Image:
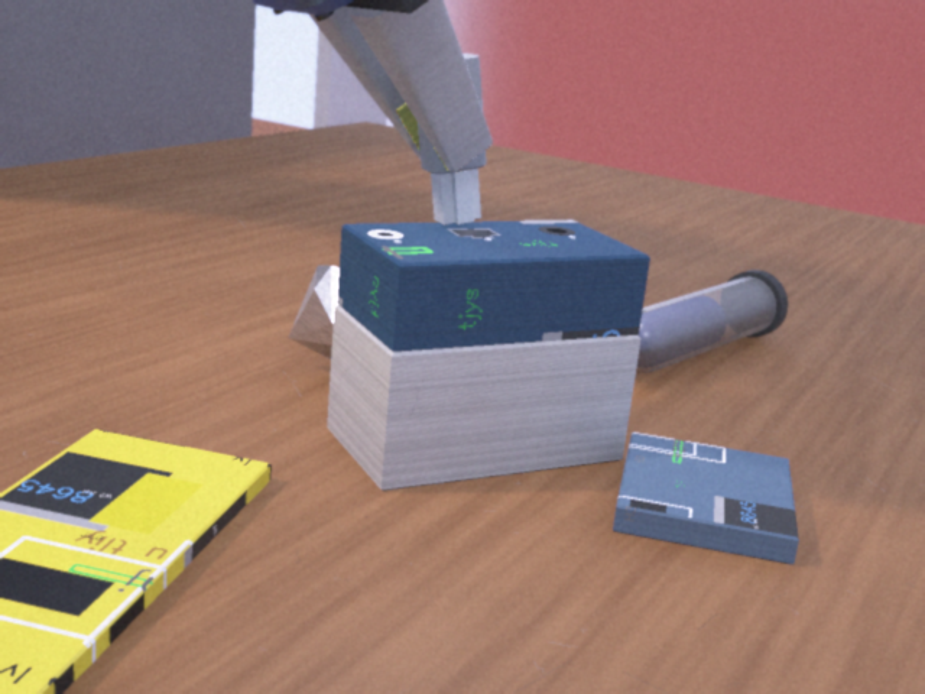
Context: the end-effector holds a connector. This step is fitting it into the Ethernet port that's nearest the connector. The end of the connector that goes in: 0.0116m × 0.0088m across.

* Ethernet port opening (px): (474, 232)
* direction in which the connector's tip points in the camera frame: [0.07, 0.93, 0.35]
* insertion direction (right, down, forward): [-0.09, 0.94, 0.32]
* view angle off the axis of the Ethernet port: 77 deg
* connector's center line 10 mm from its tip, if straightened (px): (461, 184)
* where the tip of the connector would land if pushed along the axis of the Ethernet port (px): (457, 228)

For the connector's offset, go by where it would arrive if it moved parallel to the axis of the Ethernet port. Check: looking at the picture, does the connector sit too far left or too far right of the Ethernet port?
Too far left

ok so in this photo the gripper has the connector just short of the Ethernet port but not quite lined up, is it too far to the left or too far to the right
too far to the left

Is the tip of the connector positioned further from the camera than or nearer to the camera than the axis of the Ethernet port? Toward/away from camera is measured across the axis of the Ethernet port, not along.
further

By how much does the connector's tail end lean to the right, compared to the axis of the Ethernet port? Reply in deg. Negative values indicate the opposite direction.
-9

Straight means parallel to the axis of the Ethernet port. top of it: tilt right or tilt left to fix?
right

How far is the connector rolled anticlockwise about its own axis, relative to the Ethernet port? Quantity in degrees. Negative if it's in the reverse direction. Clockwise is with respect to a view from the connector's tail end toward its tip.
0

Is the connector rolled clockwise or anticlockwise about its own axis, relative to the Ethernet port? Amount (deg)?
0 deg

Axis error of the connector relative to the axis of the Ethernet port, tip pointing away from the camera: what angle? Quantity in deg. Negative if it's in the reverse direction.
2

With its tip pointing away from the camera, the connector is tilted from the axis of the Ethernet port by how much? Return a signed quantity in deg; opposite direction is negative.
2
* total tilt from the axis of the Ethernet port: 10 deg
